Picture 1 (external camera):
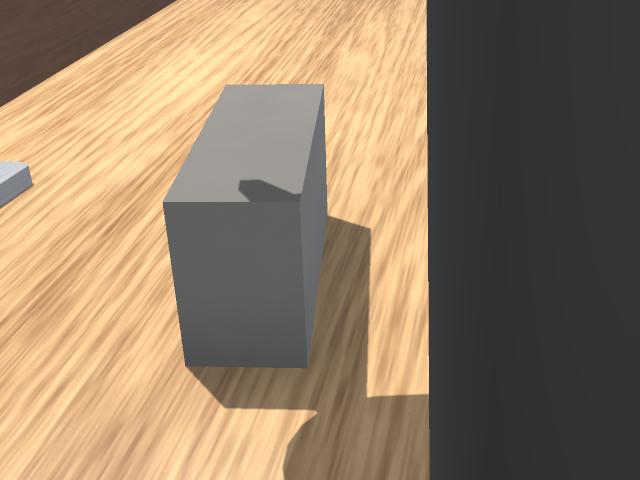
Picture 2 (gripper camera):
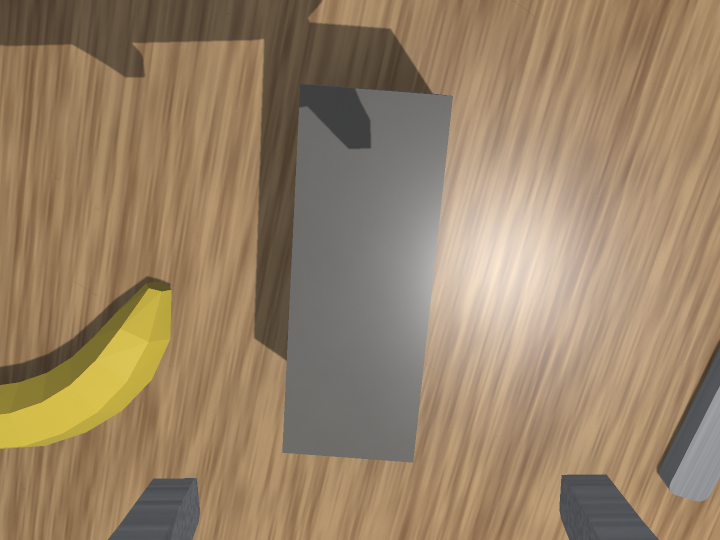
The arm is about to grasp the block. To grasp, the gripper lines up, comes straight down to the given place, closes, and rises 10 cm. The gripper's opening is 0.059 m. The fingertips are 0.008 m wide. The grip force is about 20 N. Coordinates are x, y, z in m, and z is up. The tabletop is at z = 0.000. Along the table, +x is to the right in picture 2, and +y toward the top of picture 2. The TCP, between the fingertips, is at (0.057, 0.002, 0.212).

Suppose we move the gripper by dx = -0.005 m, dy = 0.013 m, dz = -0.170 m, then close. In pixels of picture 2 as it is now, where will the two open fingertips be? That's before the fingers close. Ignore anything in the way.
(290, 218) and (436, 216)

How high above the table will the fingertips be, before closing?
0.042 m

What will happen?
It's held firmly, and lifts cleanly.
